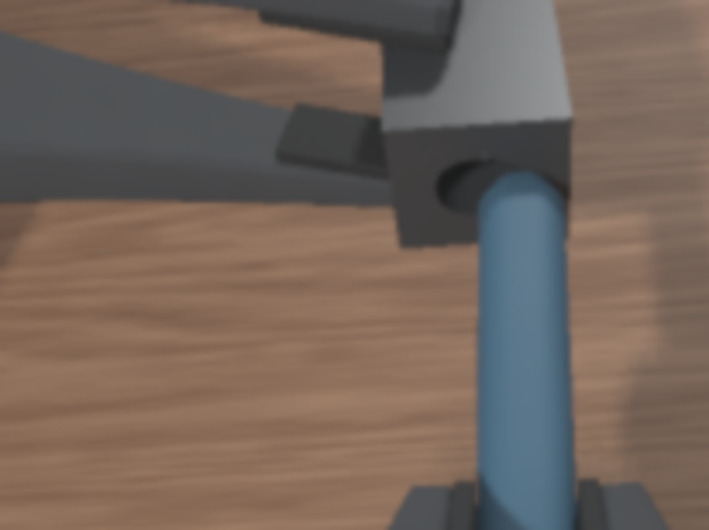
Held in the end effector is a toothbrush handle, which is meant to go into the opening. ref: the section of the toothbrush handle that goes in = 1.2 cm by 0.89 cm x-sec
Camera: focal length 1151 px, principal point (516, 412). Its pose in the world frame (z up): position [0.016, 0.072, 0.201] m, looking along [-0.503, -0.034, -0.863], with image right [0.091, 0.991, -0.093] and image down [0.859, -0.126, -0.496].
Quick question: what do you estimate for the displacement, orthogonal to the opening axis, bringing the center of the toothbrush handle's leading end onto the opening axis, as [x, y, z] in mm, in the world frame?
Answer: [0.1, -5.7, -0.5]
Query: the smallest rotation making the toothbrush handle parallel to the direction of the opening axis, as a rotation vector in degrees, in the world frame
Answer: [-1, -6, 5]
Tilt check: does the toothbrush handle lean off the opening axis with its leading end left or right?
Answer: Right
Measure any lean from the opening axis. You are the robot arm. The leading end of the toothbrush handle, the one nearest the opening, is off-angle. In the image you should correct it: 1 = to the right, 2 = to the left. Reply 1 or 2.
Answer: 2
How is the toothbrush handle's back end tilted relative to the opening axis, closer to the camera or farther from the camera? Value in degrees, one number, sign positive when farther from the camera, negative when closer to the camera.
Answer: +6
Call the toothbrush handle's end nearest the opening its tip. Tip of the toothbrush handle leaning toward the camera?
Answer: Yes
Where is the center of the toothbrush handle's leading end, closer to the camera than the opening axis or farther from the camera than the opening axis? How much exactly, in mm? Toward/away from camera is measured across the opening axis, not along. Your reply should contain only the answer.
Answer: Closer, 0.7 mm
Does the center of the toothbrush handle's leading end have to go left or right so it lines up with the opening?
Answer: Left
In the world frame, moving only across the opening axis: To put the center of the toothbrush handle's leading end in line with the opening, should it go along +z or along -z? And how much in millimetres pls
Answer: -z, 0.5 mm
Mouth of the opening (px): (481, 187)
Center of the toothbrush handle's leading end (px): (521, 185)
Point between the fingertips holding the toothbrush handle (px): (526, 525)
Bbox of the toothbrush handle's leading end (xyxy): [496, 172, 546, 198]
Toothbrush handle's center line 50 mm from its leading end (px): (526, 506)
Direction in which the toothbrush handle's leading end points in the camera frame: [-0.01, -0.86, 0.52]
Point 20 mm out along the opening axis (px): (490, 291)
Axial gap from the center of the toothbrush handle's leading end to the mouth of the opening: 1.4 mm
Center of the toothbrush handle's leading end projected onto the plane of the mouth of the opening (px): (520, 179)
